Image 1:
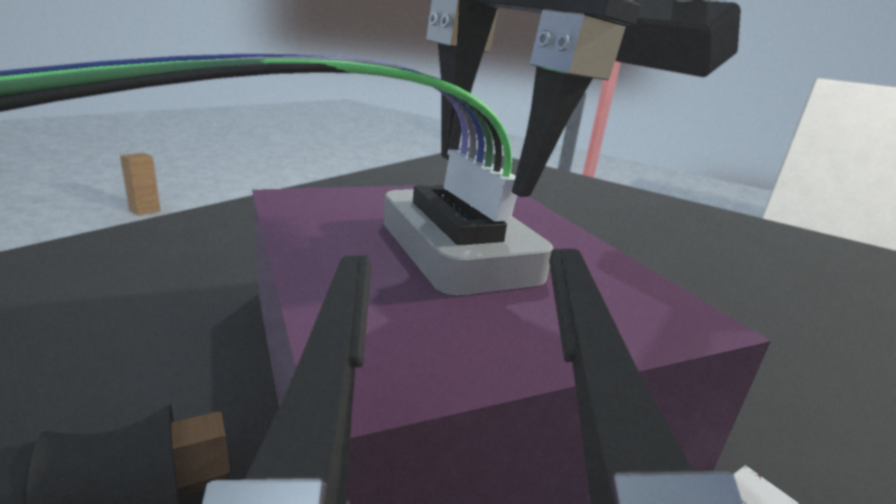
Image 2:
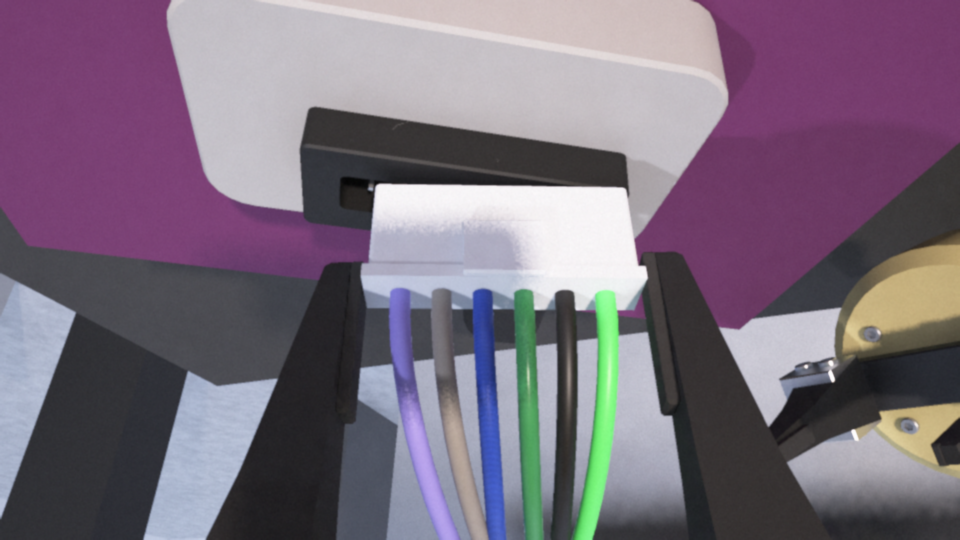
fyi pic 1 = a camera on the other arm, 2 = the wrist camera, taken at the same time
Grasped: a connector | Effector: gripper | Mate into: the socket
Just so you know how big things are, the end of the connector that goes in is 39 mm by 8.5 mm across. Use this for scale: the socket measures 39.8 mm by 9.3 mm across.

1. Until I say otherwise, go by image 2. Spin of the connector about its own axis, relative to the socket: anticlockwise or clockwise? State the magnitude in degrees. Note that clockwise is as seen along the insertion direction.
8.5° anticlockwise

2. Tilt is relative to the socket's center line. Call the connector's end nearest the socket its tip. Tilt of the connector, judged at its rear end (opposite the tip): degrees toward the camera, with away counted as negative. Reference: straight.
3.7°

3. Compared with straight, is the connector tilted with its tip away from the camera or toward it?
It's tilted with its tip away from the camera.

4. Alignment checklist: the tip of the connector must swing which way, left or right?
right

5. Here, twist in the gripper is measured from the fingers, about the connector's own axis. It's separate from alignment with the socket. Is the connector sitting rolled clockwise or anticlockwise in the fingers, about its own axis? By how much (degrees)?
4.3° clockwise

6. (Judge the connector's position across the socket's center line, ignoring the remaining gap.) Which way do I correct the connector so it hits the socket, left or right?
left

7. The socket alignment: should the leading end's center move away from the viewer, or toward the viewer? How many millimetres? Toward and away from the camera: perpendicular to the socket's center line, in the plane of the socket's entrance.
4.7 mm away

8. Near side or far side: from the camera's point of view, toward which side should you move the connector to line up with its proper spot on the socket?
Far side
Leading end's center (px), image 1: [475, 203]
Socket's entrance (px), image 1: [456, 203]
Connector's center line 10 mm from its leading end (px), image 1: [479, 180]
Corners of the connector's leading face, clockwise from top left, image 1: [442, 187], [458, 187], [511, 220], [494, 221]
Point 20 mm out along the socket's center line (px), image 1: [462, 156]
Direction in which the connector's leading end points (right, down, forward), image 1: [-0.18, 0.89, 0.41]
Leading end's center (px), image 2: [500, 202]
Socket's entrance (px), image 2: [460, 208]
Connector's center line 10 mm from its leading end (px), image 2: [501, 253]
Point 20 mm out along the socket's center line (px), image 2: [453, 316]
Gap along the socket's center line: 1.7 mm
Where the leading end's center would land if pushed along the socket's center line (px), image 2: [500, 193]
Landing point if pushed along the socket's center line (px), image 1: [474, 207]

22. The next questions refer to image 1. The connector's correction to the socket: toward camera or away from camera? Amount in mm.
Away from camera, 2.4 mm.

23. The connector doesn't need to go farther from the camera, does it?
Yes, it does.
